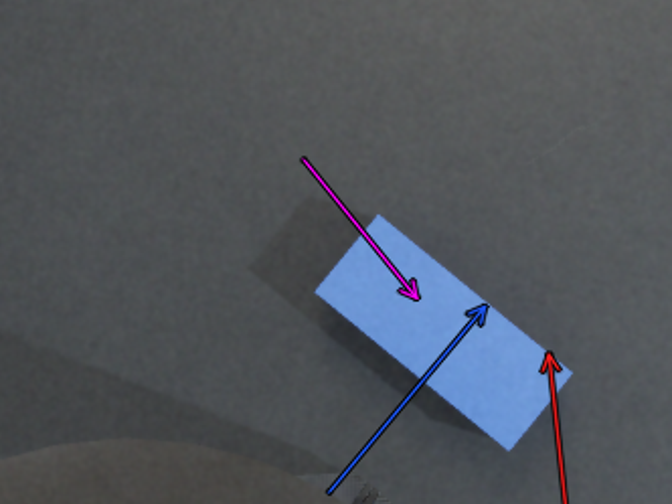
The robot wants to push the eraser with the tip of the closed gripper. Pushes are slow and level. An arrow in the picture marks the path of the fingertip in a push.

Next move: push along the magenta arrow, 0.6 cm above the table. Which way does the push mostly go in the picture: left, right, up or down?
down

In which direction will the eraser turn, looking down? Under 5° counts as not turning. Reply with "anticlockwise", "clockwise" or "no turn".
no turn
